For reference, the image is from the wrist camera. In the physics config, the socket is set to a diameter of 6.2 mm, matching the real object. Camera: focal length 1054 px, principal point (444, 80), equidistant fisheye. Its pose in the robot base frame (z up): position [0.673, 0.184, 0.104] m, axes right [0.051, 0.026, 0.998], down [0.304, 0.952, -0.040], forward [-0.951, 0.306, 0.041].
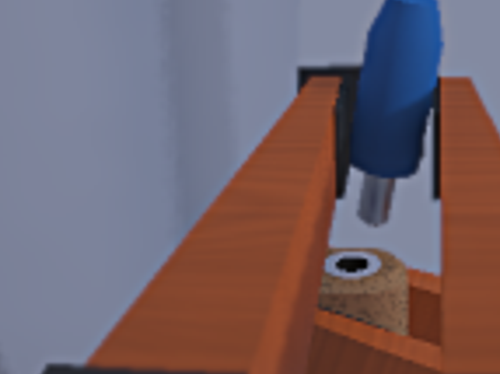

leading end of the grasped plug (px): (372, 220)
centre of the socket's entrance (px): (351, 264)
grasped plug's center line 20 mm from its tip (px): (392, 112)
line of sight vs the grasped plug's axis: 63°
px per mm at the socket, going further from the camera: 2.6
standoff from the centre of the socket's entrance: 12 mm
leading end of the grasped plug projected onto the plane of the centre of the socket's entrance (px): (373, 282)

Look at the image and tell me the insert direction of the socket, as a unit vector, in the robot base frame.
[0.00, 1.00, -0.03]

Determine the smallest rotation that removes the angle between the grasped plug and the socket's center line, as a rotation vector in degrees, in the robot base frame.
[11, 0, -2]

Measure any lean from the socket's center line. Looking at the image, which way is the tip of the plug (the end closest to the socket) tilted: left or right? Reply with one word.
left

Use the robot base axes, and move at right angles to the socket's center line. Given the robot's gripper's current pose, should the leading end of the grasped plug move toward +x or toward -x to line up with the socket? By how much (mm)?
-x, 7 mm

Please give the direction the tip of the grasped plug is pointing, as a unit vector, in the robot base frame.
[-0.04, 0.98, -0.21]

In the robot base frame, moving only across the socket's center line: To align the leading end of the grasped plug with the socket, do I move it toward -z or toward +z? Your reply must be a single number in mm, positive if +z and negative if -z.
-4

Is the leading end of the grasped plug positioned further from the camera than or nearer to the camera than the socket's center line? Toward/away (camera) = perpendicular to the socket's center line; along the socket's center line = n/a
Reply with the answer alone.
nearer

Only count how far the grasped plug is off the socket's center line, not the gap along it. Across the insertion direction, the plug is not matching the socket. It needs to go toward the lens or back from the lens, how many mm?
Back from the lens, 7 mm.
